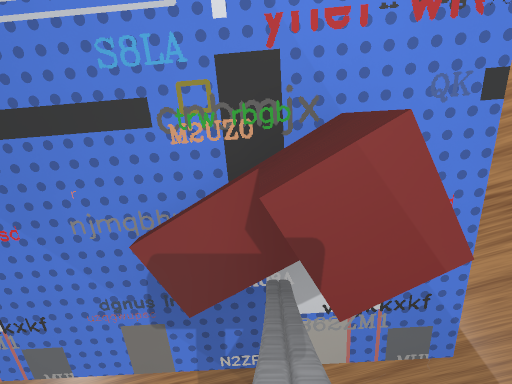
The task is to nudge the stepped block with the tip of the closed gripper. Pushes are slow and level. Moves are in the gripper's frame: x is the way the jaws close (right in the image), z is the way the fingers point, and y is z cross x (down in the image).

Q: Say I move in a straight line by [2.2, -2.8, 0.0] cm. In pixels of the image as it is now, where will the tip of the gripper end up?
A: [322, 236]

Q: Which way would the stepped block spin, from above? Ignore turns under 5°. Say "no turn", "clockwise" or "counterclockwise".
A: counterclockwise
